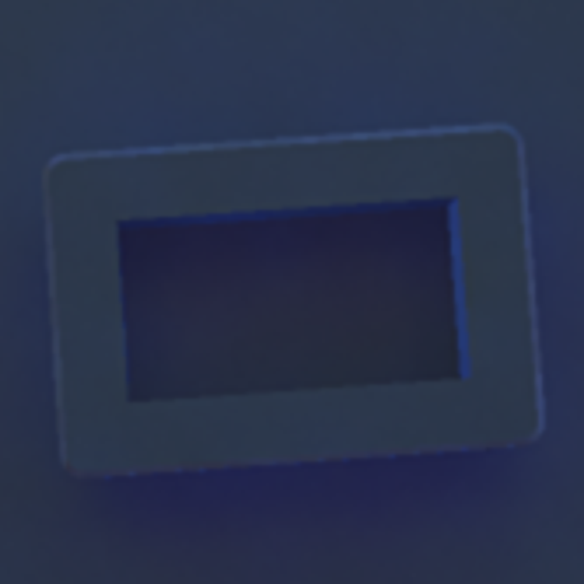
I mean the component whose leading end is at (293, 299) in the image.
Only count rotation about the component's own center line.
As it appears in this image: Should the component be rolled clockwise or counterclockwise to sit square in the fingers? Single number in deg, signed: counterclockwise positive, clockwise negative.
+17

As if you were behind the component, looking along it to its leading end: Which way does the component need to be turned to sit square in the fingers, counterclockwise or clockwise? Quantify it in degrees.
17° clockwise

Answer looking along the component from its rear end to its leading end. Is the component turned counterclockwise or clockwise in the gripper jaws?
Counterclockwise

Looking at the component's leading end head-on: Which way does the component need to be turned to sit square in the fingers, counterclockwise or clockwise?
Counterclockwise
